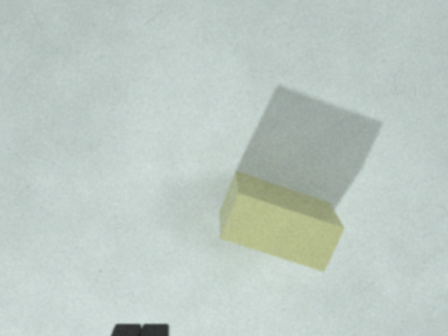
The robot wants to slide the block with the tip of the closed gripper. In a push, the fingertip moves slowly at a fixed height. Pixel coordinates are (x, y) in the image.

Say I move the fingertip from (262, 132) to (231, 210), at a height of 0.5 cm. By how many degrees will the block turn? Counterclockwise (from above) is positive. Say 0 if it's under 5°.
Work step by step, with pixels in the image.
In the image, it goes mostly down.
The center of mass is at (278, 219). Projected to the push's height, it's at (275, 210).
The push's line passes left of the center of mass.
Pushing down, left of the center of mass, turns it counterclockwise.
Answer: 45
